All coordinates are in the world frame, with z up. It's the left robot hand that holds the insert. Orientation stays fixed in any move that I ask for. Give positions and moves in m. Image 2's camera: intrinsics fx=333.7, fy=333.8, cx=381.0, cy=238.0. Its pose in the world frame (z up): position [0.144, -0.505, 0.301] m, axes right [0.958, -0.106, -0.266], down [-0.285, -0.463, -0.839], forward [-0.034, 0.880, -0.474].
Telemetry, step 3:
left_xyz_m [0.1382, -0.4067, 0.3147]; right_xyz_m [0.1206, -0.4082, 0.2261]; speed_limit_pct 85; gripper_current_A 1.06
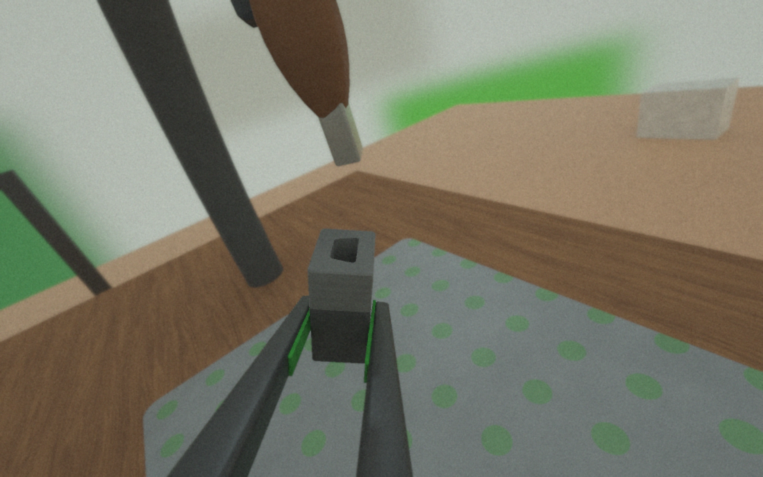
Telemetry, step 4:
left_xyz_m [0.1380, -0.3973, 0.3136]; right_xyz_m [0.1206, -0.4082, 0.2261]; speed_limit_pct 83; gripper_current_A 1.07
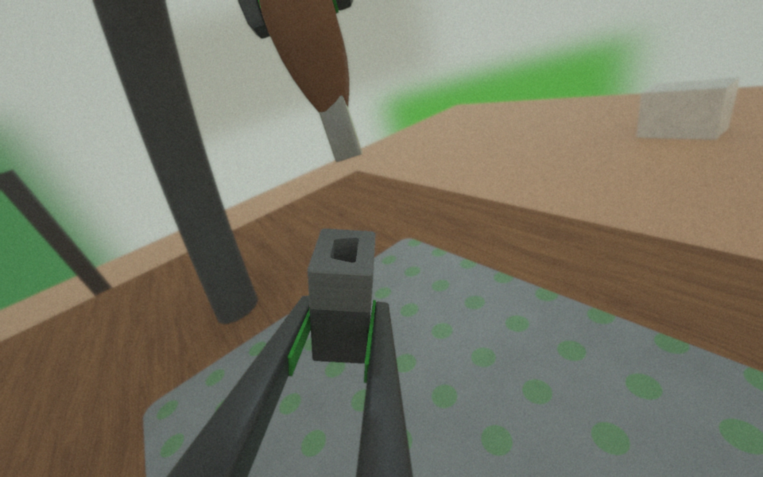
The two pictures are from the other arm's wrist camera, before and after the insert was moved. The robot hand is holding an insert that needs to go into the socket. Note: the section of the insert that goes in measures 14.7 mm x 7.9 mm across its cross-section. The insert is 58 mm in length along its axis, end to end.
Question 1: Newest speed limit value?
83%
